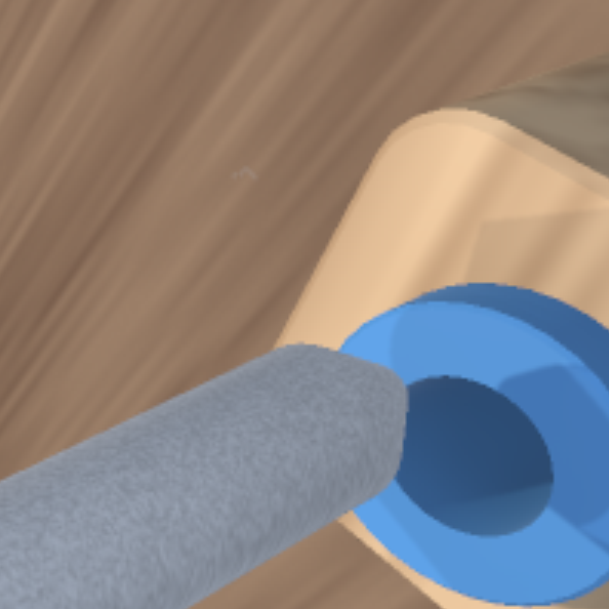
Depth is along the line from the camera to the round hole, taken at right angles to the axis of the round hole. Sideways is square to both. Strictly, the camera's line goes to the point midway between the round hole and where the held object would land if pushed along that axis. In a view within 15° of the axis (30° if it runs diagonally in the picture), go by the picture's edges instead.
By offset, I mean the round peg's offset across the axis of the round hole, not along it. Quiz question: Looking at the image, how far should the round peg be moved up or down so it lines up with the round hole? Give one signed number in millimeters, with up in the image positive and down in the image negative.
-6.5 mm
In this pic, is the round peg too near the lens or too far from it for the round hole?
Too near
